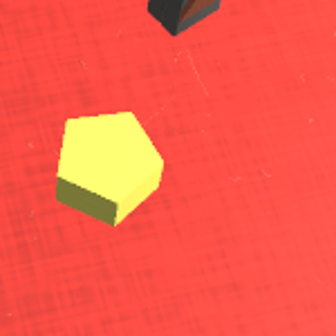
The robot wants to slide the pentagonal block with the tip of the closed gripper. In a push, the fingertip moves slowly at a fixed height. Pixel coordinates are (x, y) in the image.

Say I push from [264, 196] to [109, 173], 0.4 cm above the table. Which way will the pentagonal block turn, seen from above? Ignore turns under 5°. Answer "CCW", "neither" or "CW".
neither
